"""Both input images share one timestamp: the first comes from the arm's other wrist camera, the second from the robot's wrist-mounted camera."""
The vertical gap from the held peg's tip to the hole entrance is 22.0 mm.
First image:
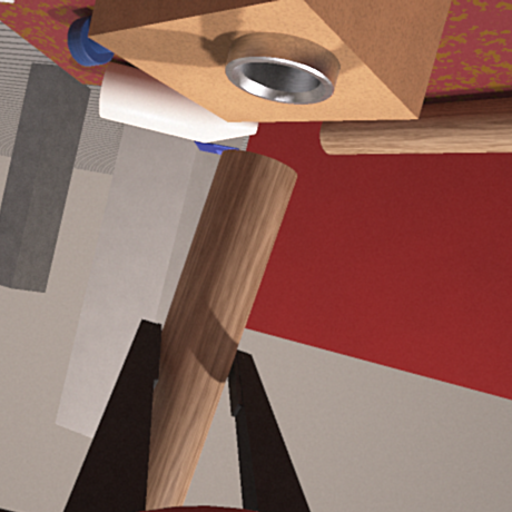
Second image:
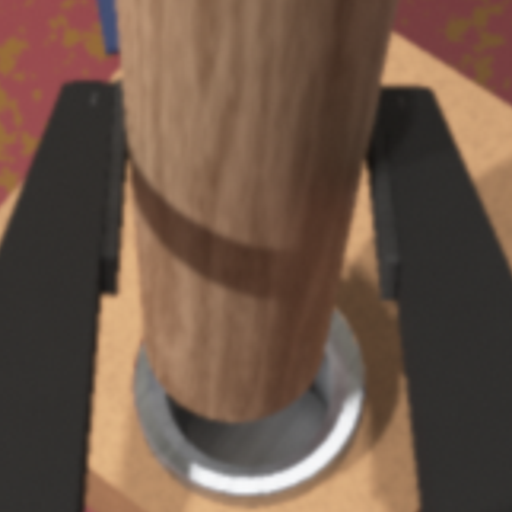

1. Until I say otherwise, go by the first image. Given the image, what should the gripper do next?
Tilt the held peg's rear end 5 degrees right, pivoting on its tip. Shift the held peg 1.0 mm away from the camera. Then guide it straight in.

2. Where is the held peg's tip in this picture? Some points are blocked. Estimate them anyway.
x=259, y=165

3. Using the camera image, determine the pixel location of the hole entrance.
x=278, y=83

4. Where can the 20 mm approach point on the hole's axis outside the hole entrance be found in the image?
x=259, y=158

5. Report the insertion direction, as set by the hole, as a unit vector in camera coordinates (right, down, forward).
[0.24, -0.97, -0.09]

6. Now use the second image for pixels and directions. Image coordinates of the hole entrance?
x=247, y=378

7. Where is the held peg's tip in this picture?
x=234, y=331

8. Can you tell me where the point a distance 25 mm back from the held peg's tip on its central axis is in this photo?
x=239, y=253

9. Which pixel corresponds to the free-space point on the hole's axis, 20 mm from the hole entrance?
x=237, y=327

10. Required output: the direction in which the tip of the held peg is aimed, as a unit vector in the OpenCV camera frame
[0.02, 0.45, 0.89]

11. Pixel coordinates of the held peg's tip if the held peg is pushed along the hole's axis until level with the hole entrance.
x=245, y=387

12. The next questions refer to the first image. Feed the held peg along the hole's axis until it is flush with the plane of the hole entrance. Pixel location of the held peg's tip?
x=280, y=82
